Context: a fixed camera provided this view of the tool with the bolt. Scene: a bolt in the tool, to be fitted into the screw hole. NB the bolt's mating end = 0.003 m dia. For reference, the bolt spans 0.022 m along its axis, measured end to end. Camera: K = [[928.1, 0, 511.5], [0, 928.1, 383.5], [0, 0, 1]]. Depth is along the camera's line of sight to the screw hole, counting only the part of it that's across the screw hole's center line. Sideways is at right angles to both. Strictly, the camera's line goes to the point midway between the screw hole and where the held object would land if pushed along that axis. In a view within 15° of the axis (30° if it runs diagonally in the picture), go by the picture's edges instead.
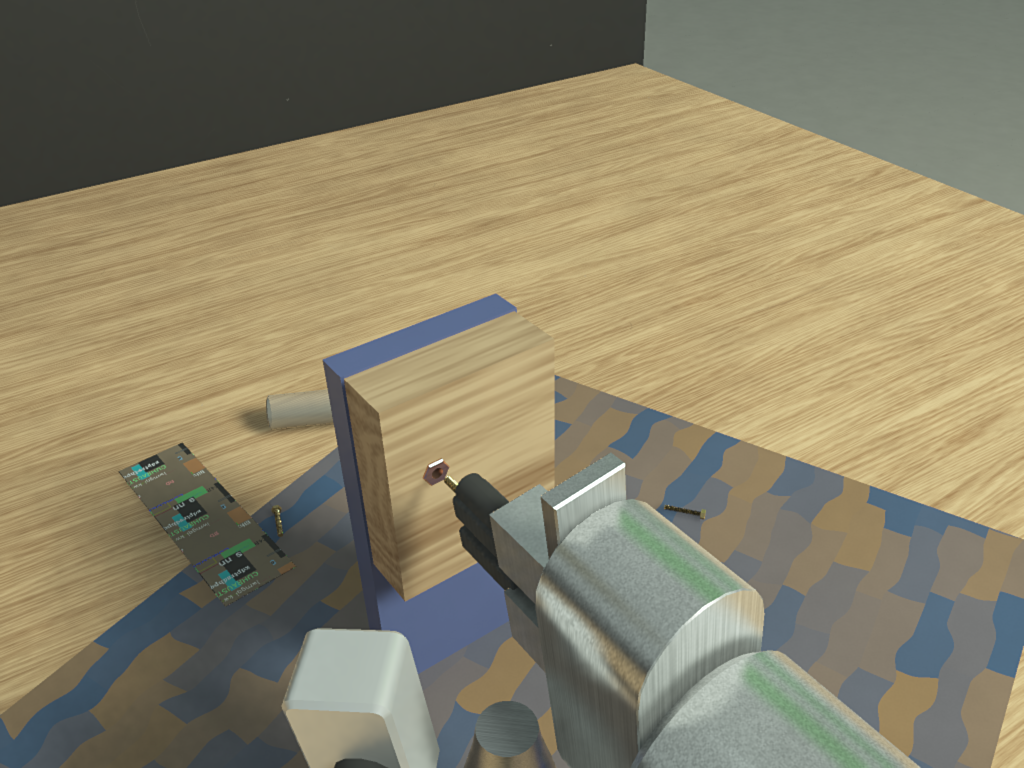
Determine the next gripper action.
Shift the bolt 1 mm down in the image and 5 mm farther from the camera. Then slide it straight in.
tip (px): (447, 479)
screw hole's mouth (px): (437, 473)
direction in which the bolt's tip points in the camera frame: [-0.59, -0.46, 0.67]
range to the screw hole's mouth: 32.7 cm
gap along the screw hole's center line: 10 mm
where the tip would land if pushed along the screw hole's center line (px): (432, 464)
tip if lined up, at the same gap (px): (452, 487)
